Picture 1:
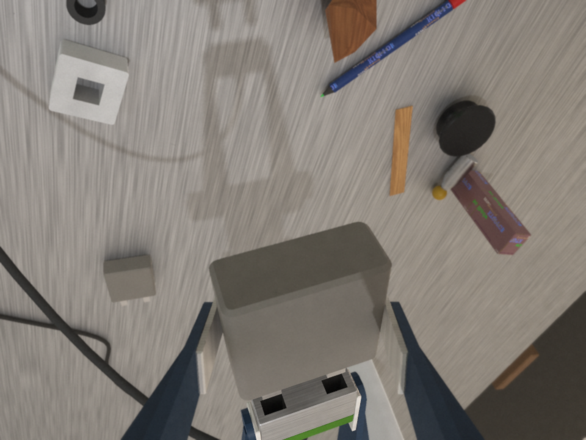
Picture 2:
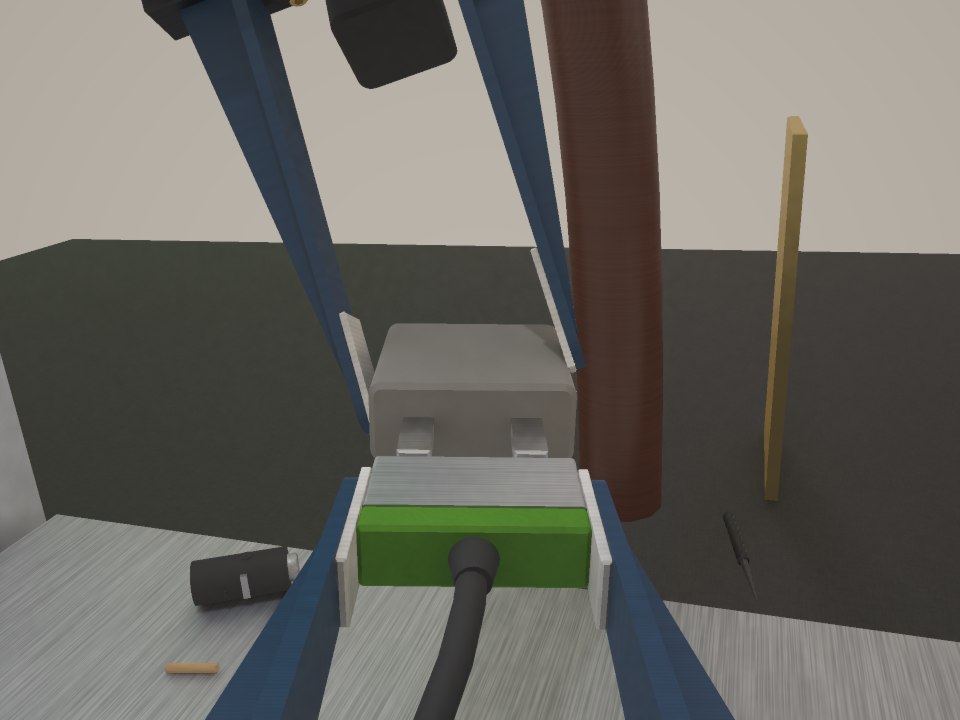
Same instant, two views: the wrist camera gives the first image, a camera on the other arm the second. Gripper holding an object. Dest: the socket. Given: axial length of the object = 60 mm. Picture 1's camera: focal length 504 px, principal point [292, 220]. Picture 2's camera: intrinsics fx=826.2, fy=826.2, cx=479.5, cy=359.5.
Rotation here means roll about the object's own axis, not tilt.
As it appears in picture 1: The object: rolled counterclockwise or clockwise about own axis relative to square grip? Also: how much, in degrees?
19.6 degrees counterclockwise
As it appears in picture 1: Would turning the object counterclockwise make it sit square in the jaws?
No
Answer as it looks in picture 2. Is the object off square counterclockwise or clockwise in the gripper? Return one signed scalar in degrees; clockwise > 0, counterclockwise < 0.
19.6
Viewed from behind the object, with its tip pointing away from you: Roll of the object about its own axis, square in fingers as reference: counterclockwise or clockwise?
Counterclockwise
